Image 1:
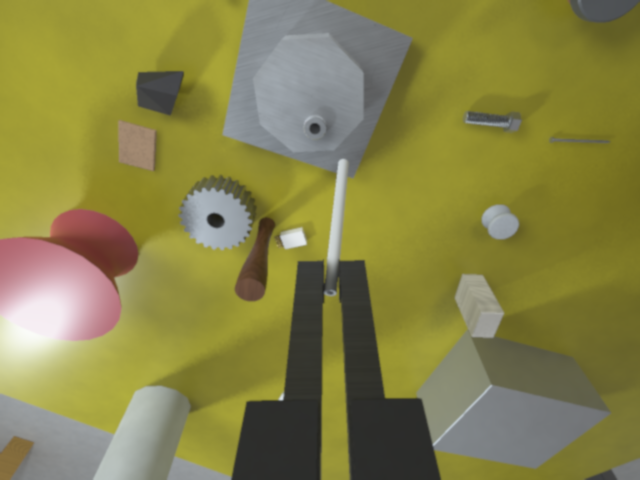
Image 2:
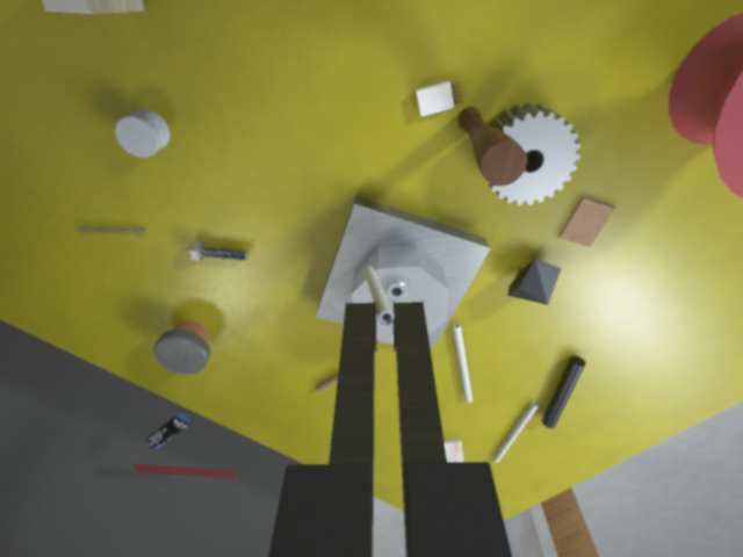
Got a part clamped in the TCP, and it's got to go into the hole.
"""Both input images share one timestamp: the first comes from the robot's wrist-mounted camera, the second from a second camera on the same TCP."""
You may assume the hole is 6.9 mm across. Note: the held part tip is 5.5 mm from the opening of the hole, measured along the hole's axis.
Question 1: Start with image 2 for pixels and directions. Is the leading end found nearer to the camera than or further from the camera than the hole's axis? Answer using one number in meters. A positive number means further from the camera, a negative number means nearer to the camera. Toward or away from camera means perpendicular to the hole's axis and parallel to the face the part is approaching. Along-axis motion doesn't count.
-0.0196

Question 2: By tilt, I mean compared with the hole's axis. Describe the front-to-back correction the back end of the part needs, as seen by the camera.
Leaning away from the camera

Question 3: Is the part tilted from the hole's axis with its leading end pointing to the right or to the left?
left
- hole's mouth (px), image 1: (314, 128)
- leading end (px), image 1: (343, 163)
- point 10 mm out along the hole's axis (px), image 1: (314, 133)
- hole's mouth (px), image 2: (396, 291)
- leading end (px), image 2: (368, 270)
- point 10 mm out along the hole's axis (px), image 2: (397, 301)
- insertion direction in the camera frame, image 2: [-0.01, -0.56, 0.83]
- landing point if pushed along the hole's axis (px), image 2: (368, 265)
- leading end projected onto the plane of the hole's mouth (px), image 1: (343, 159)
